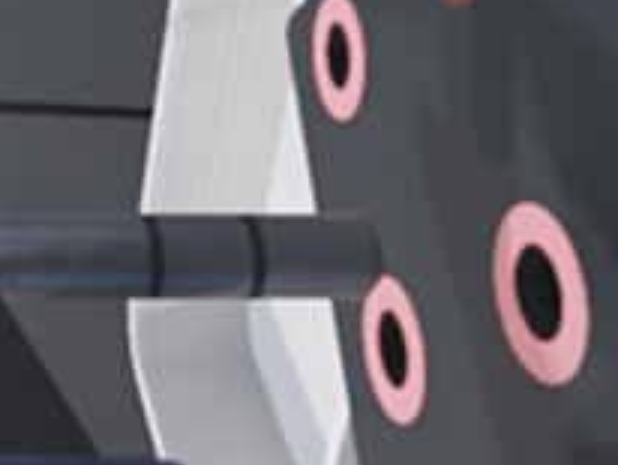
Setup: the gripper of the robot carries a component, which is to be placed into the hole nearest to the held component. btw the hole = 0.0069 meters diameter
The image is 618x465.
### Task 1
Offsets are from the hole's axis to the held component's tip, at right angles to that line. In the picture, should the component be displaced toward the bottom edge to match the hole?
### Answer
Yes
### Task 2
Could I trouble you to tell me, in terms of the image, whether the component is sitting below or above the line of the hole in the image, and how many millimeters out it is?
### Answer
Above, 2.5 mm
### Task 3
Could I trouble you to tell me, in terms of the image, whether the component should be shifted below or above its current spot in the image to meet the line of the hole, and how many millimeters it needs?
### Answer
Below, 2.5 mm
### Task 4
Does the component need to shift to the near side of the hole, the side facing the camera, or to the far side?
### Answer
near
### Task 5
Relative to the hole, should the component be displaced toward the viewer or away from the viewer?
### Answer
Toward the viewer
